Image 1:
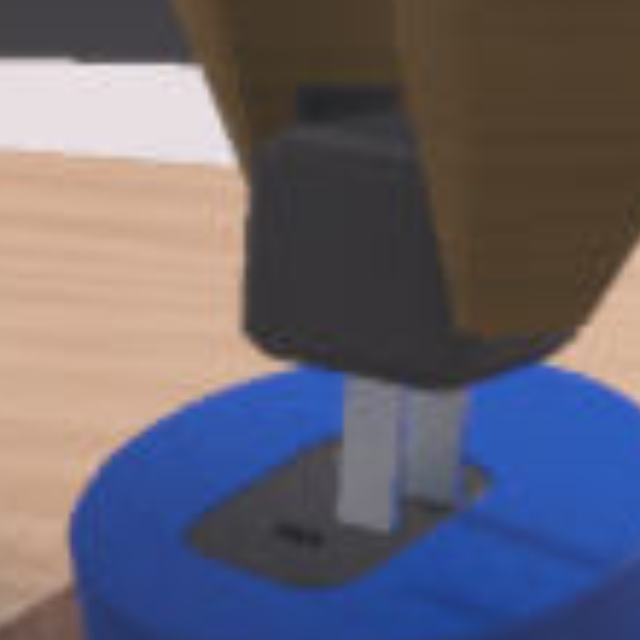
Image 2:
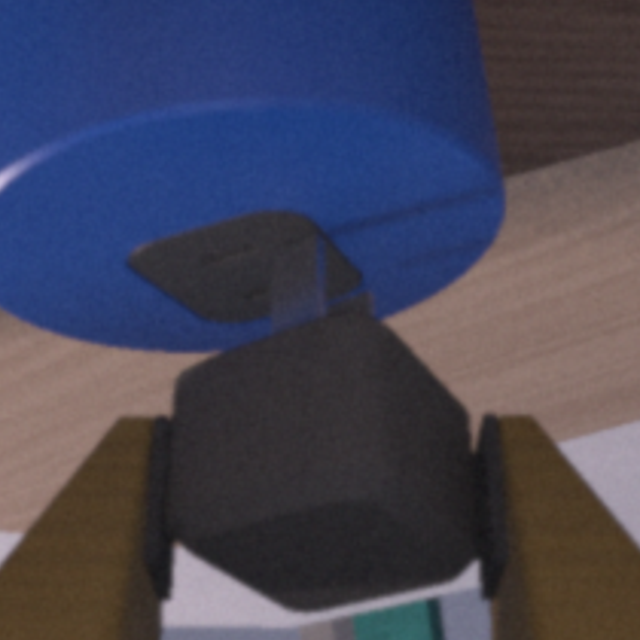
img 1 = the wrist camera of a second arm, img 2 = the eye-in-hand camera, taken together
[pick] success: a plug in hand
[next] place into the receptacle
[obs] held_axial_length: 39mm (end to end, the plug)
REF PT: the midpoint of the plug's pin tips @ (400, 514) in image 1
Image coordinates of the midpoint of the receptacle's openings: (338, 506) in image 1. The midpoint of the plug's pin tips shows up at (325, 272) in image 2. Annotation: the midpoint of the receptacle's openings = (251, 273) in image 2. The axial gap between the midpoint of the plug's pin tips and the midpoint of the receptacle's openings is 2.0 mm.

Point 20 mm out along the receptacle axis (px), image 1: (316, 335)
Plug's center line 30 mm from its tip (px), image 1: (419, 229)
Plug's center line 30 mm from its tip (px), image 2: (325, 485)
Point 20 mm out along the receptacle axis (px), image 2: (267, 423)
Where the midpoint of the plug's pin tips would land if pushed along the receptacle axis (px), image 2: (323, 257)
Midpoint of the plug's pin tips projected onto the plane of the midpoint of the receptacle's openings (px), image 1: (402, 532)
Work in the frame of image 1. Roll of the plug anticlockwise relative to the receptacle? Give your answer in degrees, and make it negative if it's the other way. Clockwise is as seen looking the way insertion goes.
10
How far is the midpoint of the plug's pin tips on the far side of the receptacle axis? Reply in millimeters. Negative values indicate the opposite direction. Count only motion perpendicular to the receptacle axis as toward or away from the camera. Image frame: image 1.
-7.2
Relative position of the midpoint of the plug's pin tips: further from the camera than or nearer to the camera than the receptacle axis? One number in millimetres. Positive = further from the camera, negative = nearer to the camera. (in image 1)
-7.2
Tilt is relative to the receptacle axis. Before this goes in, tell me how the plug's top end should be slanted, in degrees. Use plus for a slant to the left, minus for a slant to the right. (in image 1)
+10°
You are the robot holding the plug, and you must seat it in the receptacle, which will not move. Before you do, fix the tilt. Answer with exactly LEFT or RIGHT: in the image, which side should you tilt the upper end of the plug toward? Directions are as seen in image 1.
LEFT
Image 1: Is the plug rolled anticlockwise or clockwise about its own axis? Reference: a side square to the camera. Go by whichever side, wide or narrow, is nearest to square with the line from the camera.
Clockwise
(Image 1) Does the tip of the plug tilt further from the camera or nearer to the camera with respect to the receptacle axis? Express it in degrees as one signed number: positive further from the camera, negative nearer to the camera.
-12
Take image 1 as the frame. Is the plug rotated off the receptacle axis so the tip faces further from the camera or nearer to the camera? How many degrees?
Nearer, 12°
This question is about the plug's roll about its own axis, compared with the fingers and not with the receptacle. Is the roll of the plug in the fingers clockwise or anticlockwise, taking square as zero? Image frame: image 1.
Anticlockwise
